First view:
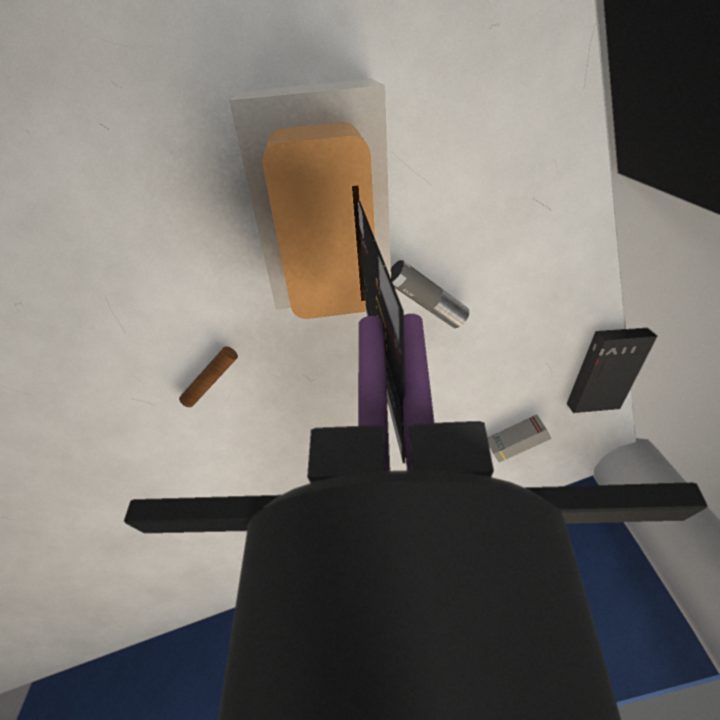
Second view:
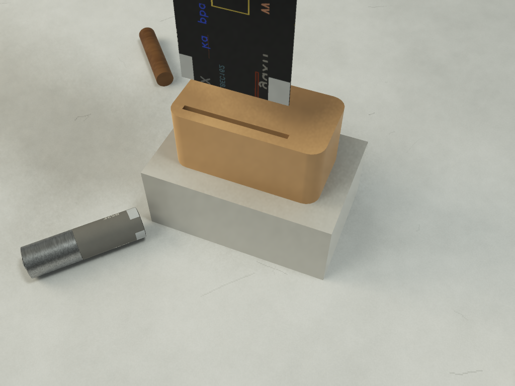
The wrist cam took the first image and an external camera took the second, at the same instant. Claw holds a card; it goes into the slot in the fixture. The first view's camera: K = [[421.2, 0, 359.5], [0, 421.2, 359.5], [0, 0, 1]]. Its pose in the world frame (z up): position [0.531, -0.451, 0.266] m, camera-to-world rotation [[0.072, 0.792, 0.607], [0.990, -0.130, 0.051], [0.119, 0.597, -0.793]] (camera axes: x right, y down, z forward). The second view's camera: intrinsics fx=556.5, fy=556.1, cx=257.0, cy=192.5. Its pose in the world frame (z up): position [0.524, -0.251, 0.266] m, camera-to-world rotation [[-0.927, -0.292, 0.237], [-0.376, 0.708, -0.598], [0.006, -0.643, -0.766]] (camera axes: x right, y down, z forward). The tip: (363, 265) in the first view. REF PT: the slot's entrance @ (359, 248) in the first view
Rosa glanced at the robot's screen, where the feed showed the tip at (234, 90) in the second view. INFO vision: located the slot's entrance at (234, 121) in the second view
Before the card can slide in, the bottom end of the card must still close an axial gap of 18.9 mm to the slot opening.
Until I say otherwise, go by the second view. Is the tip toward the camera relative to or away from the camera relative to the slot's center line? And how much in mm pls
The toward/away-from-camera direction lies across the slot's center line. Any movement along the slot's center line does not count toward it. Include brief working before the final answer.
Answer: The second view: tip at (234, 90), slot at (234, 121)
The first view: tip at (363, 265), slot at (359, 248)
Let g be the gap along the axis, d the offset away from the second view's camera, and s the offset to the right in the second view
s ≈ 0.3 mm
In the second view it looks 14.3 mm out along the axis: 0.74 g + 0.68 d = 14.3
In the first view it looks -0.6 mm across the axis (right is positive): -0.98 d - 0.22 s = -0.6
Solving: g = 18.8 mm, d = 0.5 mm
Answer: Away, 0.5 mm
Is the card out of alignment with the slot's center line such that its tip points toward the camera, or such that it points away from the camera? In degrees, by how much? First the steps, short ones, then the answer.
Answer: If it were straight, the card would be seen about 50° from end-on
It's seen about 50° from end-on
Its back end leans 50 - 50 = 0°
Answer: 0°
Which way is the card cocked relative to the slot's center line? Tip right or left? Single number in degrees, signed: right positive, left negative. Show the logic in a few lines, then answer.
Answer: Tip at (234, 90)
30 mm back along its center line: (232, 35)
If it were straight, that would be at (232, 35)
The difference has a component of 0.4 px right
At about 2.37 px/mm, that's 0.4 / 2.37 = 0.2 mm
Its back end leans asin(0.2 / 30) = 0° that way
Answer: 0
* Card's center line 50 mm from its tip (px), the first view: (382, 327)
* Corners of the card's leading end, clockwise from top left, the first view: (358, 204), (360, 204), (368, 316), (366, 316)
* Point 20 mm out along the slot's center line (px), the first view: (365, 266)
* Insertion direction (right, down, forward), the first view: [-0.12, -0.60, 0.79]
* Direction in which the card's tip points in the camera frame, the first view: [-0.12, -0.59, 0.80]
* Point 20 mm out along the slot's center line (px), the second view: (233, 89)
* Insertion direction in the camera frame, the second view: [-0.01, 0.64, 0.77]
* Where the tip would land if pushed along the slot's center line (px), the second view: (235, 120)
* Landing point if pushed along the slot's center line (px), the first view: (358, 248)
